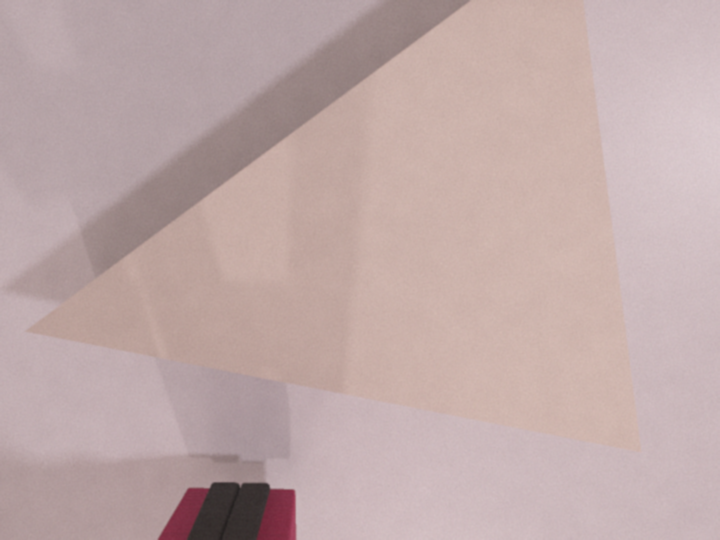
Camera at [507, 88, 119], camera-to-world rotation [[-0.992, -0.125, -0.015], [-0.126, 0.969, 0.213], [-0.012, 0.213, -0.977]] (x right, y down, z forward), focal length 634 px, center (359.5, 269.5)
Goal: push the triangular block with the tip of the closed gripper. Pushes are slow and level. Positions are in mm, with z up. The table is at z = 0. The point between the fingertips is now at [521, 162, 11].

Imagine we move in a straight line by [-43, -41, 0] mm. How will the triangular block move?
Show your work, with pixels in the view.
The push goes from [242, 516] to [501, 342].
In the view, it goes mostly right.
The center of mass is at [403, 237].
The push's line passes below the center of mass.
Pushing right, below the center of mass, turns it counterclockwise.
Answer: It slides, and turns counterclockwise by about 20° (seen from above).

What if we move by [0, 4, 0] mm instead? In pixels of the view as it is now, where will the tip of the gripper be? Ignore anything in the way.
[240, 535]

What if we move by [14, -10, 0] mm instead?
[174, 461]
